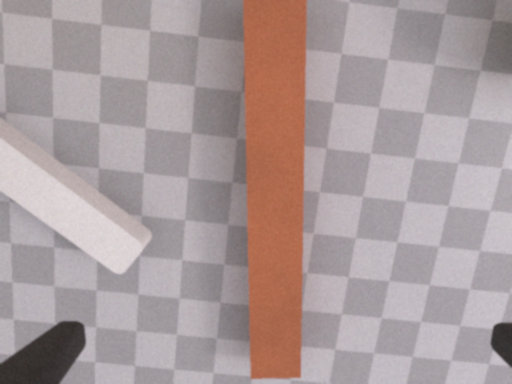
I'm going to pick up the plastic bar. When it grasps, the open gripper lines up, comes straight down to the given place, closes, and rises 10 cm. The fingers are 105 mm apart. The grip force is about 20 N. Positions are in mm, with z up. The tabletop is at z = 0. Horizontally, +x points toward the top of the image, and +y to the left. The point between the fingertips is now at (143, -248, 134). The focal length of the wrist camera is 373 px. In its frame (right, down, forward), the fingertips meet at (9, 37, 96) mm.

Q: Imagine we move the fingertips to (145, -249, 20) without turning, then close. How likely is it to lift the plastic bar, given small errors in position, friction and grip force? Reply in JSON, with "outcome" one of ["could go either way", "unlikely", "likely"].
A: {"outcome": "could go either way"}

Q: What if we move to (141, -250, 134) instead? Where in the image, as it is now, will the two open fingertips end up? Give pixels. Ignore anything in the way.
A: (96, 342) and (499, 343)

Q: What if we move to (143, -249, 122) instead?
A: (108, 309) and (471, 310)

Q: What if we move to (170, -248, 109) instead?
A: (110, 208) and (455, 210)

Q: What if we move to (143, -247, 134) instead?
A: (82, 334) and (488, 335)

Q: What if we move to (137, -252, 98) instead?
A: (141, 289) and (437, 290)
